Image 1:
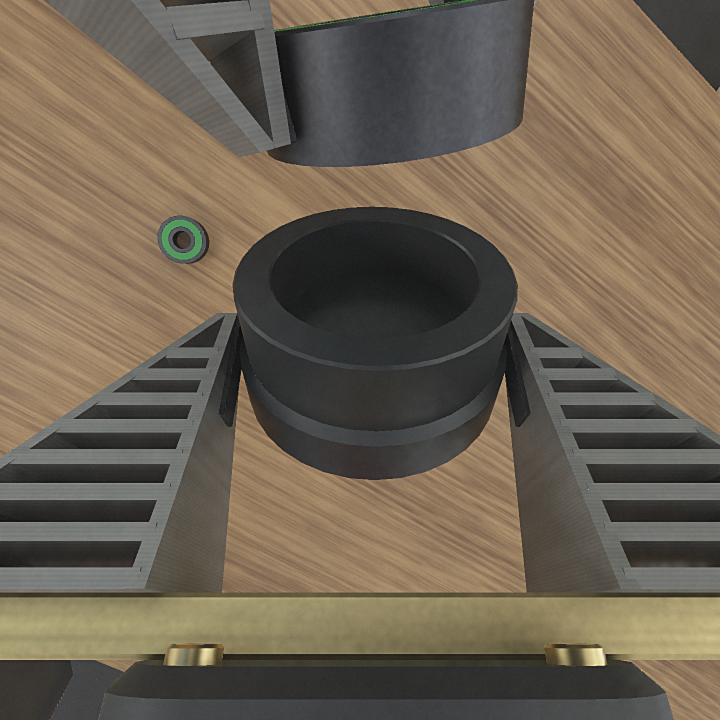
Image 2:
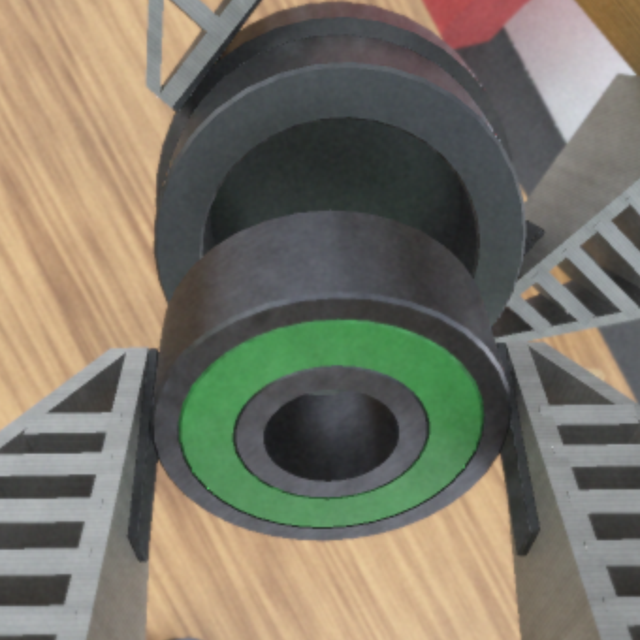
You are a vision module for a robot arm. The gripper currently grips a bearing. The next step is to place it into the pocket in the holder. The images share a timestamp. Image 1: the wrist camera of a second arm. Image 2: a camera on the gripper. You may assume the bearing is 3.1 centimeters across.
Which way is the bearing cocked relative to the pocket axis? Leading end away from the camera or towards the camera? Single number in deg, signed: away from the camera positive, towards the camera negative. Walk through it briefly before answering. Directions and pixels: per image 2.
If it were straight, the bearing would be seen about 33° from end-on
It's seen about 42° from end-on
Its tail end leans 42 - 33 = 9° away from the camera, so its leading end points towards the camera
So: -9
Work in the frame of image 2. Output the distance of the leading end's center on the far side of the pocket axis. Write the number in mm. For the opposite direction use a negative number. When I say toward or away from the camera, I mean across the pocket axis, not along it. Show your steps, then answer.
Image 2: leading end at (324, 351), pocket at (339, 259)
Image 1: leading end at (390, 128), pocket at (374, 268)
Let g be the gap along the axis, d the offset away from image 2's camera, and s the offset to the right in image 2
s ≈ -2.4 mm
In image 2 it looks 8.5 mm out along the axis: 0.44 g + 0.9 d + 0.03 s = 8.5
In image 1 it looks 17.0 mm out along the axis: 0.84 g + 0.35 d - 0.41 s = 17.0
Solving: g = 19.0 mm, d = 0.3 mm
So: +0.3
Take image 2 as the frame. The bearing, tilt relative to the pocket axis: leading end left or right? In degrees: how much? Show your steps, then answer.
Leading end at (324, 351)
10 mm back along its center line: (330, 427)
If it were straight, that would be at (328, 414)
The difference has a component of 0.7 px right
At about 11.53 px/mm, that's 0.7 / 11.53 = 0.1 mm
Its tail end leans asin(0.1 / 10) = 1° that way, so its leading end points left
So: left, 1°
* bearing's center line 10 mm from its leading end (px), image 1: (382, 28)
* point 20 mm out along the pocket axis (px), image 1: (378, 124)
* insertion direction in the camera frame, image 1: [0.00, 0.71, 0.70]
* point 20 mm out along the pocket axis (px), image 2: (350, 353)
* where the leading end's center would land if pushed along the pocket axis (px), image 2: (318, 262)
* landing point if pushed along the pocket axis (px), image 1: (384, 261)
